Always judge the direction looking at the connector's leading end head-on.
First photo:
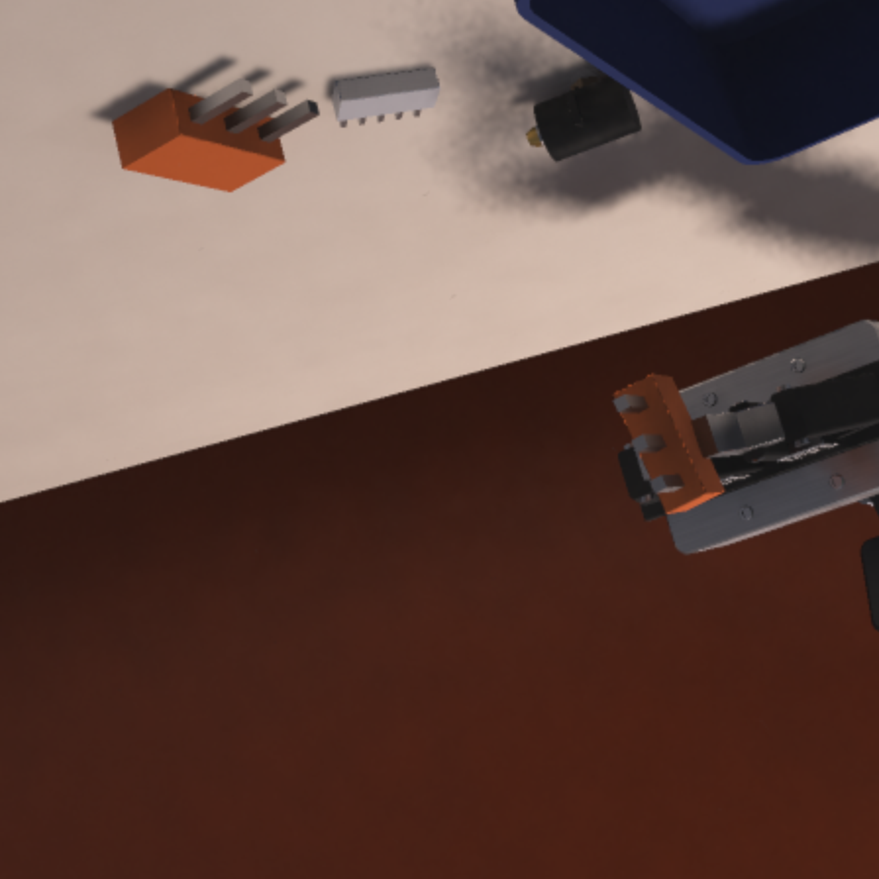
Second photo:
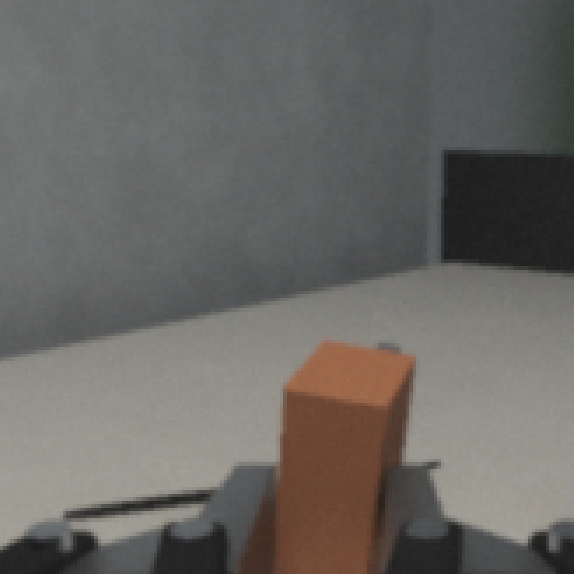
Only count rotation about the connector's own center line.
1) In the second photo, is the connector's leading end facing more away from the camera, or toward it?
Away

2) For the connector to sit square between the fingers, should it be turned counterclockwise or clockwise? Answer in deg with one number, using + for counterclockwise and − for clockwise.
-7

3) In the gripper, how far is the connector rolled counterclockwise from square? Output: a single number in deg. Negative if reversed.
7
